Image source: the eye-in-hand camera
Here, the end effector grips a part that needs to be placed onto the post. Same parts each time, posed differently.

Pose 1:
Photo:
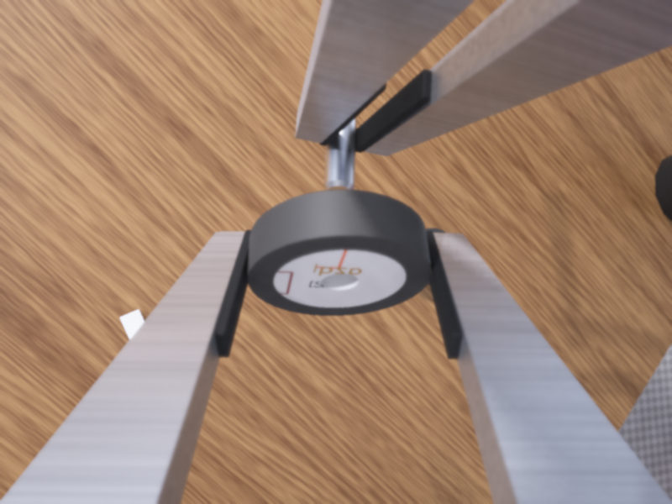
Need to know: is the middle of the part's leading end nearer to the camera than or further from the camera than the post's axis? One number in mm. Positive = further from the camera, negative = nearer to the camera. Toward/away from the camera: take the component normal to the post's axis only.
-7.0
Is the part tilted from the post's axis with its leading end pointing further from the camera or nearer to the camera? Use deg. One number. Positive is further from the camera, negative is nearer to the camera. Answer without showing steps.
11.1
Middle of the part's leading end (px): x=337, y=238
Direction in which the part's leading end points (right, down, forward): [-0.04, -0.87, 0.48]

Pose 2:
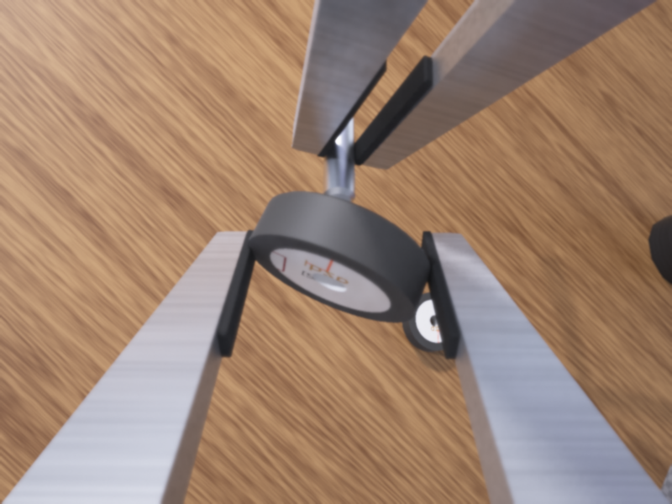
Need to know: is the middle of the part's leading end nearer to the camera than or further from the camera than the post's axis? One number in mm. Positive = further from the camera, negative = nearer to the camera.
1.4
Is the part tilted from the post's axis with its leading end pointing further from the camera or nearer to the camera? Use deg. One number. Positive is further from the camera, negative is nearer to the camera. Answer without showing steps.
-6.6
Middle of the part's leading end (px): x=347, y=240
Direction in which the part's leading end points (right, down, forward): [0.39, -0.86, 0.34]

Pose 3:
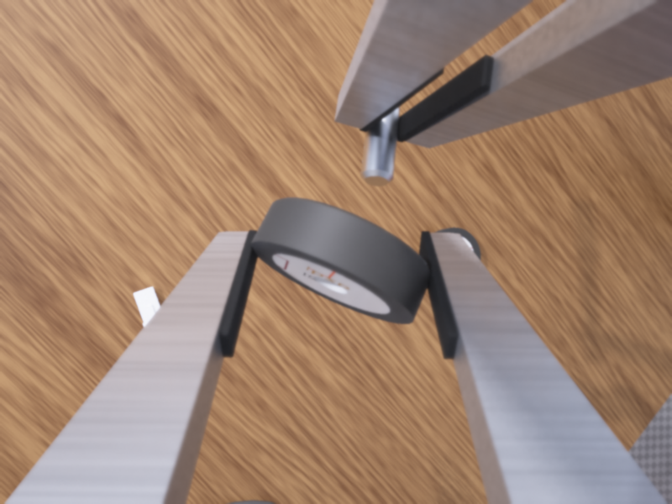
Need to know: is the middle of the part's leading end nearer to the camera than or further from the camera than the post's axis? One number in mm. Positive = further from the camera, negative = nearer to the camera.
1.3
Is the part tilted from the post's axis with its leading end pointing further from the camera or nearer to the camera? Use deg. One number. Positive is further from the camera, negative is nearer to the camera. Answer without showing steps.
-0.7
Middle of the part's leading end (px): x=350, y=242
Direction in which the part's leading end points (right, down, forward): [0.42, -0.87, 0.25]

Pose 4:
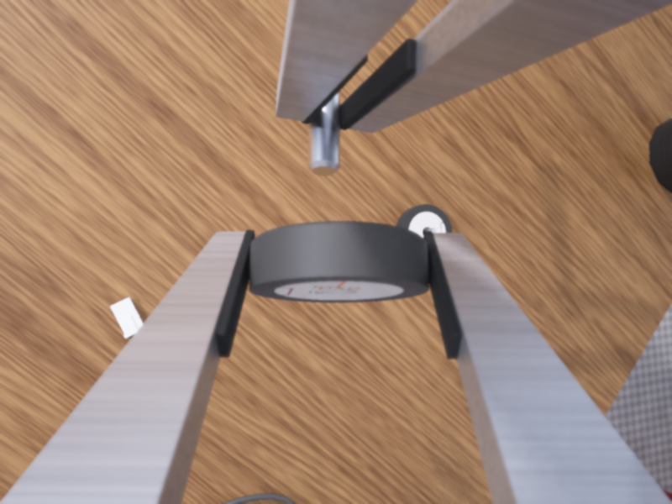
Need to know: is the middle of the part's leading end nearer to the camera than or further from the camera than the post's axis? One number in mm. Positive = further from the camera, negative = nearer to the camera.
-0.4
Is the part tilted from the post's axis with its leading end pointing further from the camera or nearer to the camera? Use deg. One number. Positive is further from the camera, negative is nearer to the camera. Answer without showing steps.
-2.6
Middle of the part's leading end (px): x=338, y=244
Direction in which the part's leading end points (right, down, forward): [0.00, -0.98, 0.22]

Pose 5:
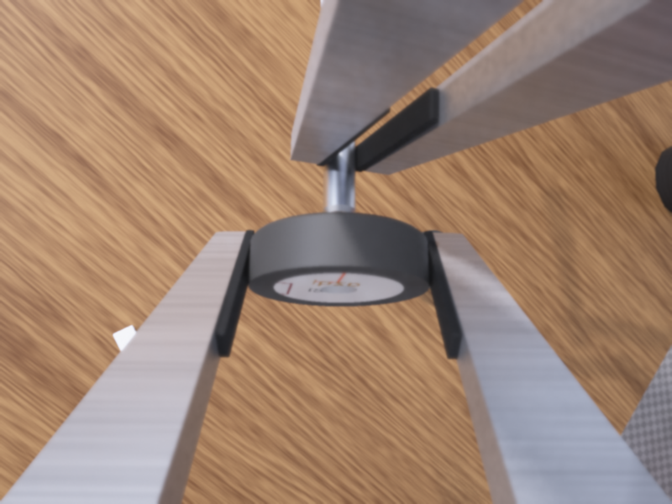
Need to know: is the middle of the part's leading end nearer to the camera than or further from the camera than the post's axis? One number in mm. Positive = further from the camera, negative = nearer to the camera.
0.0
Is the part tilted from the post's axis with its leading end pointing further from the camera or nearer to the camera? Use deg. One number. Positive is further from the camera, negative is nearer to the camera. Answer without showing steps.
0.0
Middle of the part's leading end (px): x=339, y=242
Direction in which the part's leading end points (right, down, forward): [0.01, -0.96, 0.30]

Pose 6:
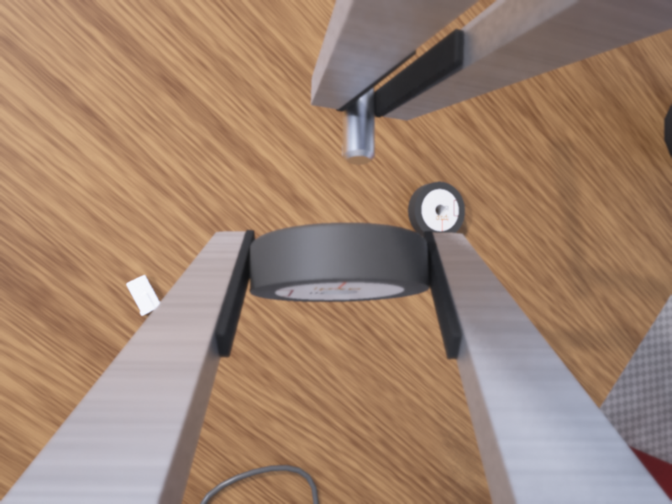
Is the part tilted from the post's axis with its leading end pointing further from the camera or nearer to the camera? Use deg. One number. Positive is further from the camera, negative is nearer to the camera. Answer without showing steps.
-0.1
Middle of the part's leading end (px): x=338, y=244
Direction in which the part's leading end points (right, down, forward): [-0.02, -0.98, 0.21]

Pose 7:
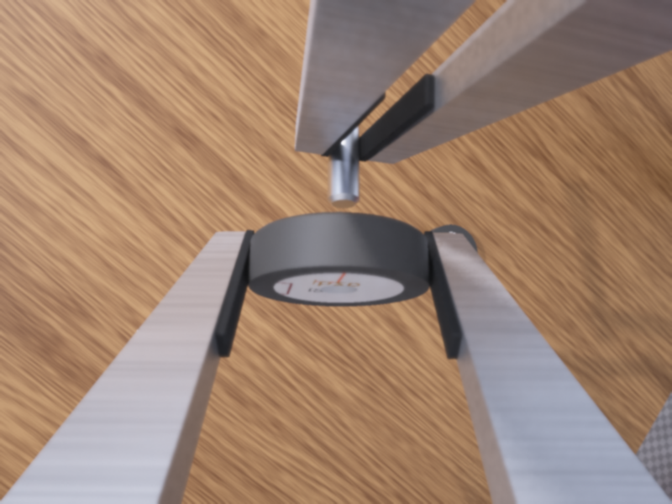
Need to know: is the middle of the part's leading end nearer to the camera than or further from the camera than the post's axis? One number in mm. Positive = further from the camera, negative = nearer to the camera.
-1.6
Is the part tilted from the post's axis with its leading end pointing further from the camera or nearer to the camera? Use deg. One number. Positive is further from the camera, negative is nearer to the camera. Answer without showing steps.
0.0
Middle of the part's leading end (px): x=339, y=242
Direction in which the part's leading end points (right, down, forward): [0.01, -0.96, 0.30]
